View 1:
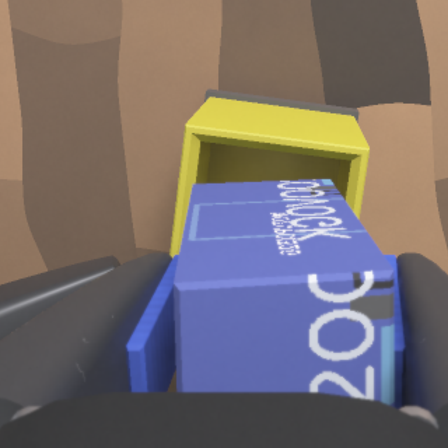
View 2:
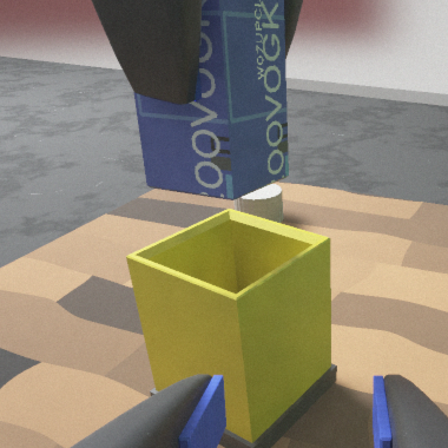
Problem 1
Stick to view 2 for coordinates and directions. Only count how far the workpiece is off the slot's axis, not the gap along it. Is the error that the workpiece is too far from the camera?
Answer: Yes
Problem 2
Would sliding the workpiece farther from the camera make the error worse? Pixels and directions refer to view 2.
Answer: Yes
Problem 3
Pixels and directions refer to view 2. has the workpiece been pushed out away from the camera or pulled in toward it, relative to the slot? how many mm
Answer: pushed out away from the camera, 1.0 mm
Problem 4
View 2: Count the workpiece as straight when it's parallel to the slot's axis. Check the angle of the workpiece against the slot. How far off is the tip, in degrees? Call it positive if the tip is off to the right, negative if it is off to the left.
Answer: -2°
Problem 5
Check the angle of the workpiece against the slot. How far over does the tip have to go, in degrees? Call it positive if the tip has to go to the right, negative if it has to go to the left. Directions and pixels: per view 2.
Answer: +2°
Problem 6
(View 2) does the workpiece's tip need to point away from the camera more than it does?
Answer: yes
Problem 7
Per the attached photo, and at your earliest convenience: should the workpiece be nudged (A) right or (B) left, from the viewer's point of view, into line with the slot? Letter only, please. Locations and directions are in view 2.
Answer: A
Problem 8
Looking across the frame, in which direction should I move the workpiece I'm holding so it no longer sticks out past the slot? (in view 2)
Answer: To the right.
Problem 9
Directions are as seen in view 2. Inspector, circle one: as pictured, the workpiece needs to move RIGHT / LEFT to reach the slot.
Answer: Right
